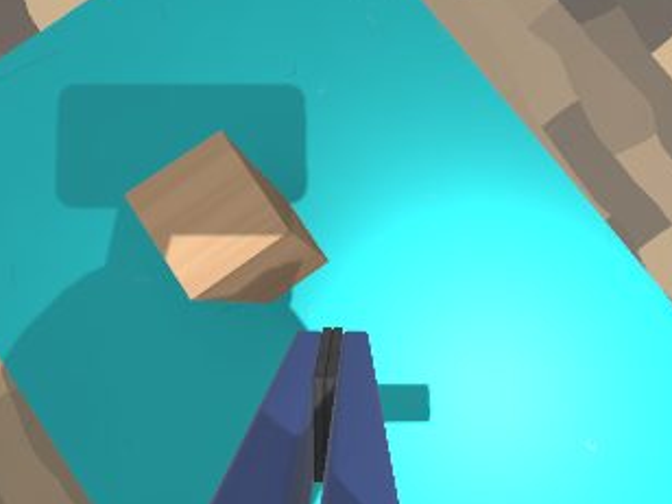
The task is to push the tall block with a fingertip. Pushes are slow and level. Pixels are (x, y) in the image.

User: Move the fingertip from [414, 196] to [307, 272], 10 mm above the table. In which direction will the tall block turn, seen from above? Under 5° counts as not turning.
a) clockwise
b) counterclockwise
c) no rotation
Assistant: a
